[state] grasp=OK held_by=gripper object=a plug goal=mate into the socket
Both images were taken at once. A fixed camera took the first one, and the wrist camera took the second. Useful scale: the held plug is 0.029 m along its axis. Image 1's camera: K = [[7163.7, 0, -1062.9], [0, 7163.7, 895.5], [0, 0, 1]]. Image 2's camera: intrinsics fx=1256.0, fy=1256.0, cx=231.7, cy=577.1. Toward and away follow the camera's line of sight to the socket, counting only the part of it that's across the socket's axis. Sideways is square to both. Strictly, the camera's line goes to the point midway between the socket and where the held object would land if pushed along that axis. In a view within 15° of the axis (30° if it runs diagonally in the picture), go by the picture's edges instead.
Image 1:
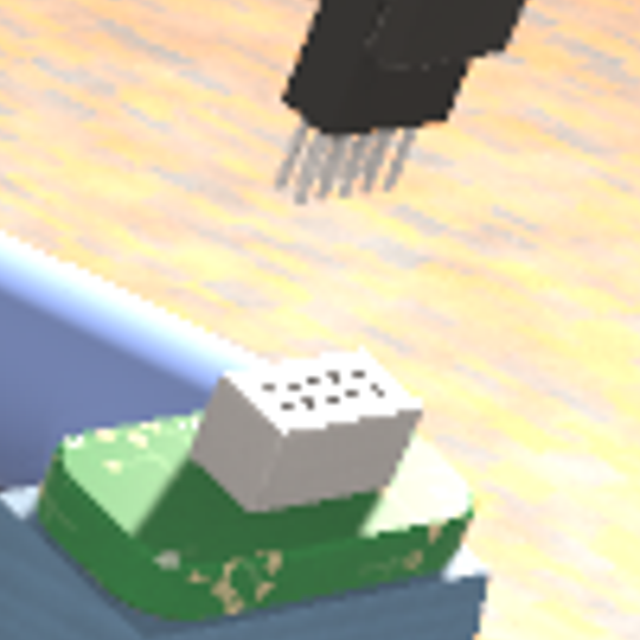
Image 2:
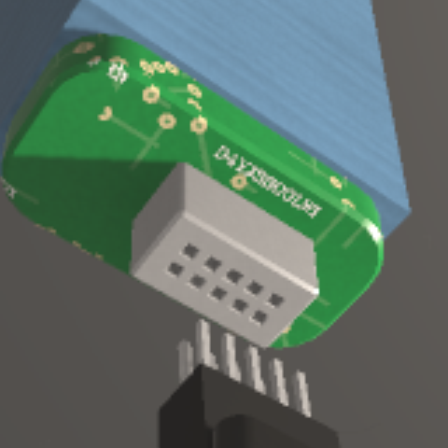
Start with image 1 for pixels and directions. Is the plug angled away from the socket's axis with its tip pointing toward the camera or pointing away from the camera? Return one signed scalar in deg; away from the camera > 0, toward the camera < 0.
-2
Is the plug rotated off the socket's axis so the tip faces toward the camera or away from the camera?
Toward
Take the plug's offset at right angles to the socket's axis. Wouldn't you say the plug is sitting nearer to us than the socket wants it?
No
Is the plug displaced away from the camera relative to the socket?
Yes
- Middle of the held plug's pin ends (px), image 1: (333, 188)
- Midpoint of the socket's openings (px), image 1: (323, 390)
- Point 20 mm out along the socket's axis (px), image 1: (405, 194)
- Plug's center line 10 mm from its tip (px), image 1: (374, 86)
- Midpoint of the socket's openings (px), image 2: (225, 285)
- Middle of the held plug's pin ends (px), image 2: (242, 360)
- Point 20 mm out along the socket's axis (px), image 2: (230, 430)
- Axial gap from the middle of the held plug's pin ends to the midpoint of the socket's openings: 17.3 mm
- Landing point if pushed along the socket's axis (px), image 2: (237, 235)
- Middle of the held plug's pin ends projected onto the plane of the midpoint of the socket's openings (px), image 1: (263, 357)
